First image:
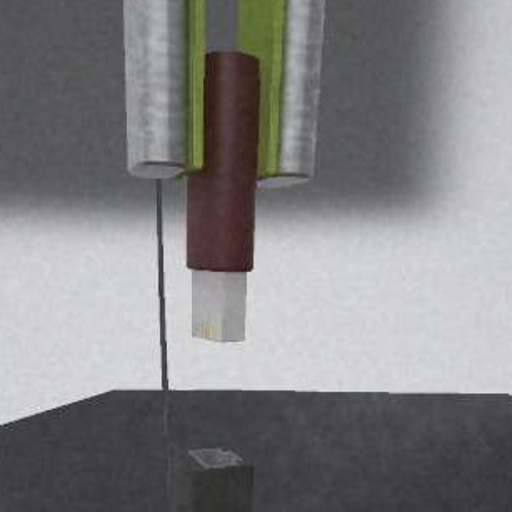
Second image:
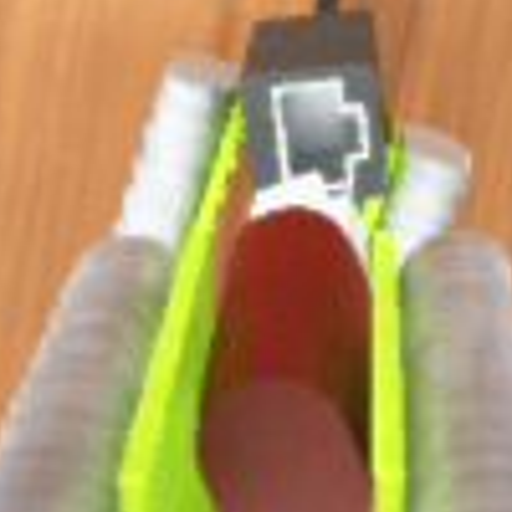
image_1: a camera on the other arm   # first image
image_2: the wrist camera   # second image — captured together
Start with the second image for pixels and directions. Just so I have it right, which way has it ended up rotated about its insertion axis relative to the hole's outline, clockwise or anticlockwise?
Anticlockwise

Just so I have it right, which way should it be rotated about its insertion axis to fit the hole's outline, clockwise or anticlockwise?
Clockwise

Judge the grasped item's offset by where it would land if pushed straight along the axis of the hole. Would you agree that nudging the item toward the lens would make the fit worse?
No
